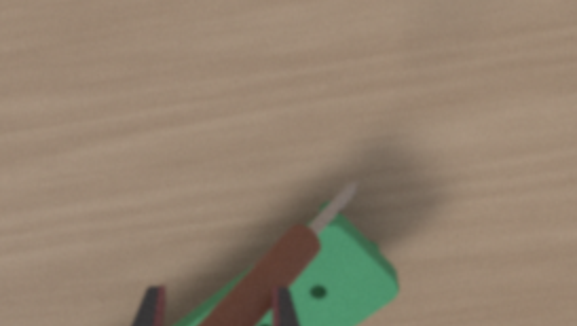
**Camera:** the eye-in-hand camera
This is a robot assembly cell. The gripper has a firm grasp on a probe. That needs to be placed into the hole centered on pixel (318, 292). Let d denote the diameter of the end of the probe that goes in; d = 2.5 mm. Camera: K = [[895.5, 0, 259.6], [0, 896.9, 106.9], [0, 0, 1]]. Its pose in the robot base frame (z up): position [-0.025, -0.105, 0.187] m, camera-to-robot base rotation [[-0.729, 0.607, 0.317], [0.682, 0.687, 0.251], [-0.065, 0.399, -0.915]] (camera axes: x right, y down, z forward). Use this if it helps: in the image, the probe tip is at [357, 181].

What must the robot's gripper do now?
Tilt the probe's back end 25 degrees right, pivoting on its tip. Move the probe 9.1 mm left and 29.1 mm farther from the camera. Then push it straight in.

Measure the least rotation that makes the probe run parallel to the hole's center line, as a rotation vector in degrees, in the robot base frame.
[-16, -20, 0]

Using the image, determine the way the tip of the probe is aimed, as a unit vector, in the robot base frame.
[-0.33, 0.27, -0.90]

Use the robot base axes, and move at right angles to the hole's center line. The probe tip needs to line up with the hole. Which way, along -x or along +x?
+x

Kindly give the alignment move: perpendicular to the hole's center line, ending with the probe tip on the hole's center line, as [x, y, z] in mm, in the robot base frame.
[25.7, 16.5, 0.0]
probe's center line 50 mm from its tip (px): [238, 313]
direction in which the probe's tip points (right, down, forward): [0.49, -0.38, 0.79]
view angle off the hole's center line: 35 degrees
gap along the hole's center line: 1.7 mm
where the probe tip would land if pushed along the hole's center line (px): [357, 178]
